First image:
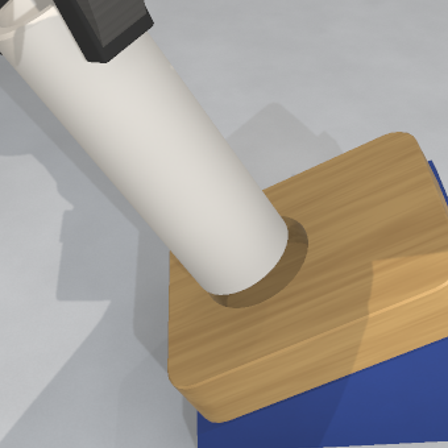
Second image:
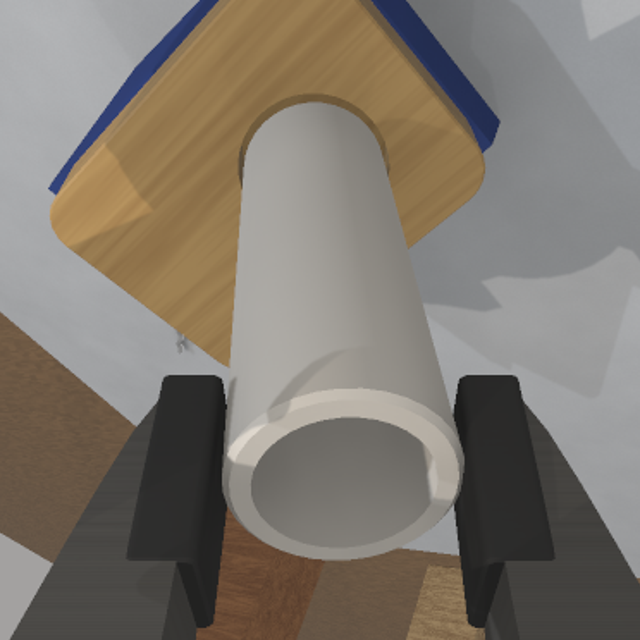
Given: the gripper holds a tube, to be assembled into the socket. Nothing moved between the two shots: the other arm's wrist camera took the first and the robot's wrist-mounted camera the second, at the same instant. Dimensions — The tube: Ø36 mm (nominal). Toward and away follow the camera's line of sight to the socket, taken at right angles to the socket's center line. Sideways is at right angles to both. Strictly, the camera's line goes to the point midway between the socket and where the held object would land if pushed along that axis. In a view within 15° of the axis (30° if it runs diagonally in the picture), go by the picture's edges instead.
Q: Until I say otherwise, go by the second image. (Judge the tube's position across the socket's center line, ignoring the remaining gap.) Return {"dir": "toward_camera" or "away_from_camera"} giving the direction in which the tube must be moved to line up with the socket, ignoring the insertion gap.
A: {"dir": "away_from_camera"}

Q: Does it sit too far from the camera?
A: No.

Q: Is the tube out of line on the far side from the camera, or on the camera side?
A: On the camera side, 2.5 mm.

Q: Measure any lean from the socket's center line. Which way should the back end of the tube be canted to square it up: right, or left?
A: It should be canted left.
